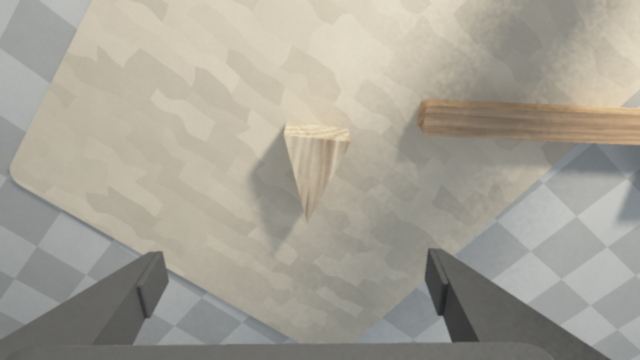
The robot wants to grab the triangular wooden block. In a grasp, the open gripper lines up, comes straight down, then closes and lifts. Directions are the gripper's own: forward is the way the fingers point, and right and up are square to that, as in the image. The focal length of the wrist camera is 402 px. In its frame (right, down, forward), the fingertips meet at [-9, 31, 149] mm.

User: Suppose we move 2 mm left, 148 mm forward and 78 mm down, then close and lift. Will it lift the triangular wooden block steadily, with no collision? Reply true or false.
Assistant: false

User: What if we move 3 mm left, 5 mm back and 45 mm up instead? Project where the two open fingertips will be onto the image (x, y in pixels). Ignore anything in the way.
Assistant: [125, 158] and [434, 155]

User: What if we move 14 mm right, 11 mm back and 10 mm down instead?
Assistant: [198, 306] and [468, 304]

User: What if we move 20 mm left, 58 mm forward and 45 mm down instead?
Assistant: [180, 266] and [355, 264]

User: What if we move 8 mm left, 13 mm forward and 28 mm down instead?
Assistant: [170, 299] and [393, 297]

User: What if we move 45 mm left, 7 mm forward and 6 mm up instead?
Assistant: [50, 243] and [303, 241]

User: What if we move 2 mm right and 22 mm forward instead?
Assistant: [189, 232] and [418, 230]

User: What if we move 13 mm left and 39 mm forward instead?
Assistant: [167, 213] and [377, 211]
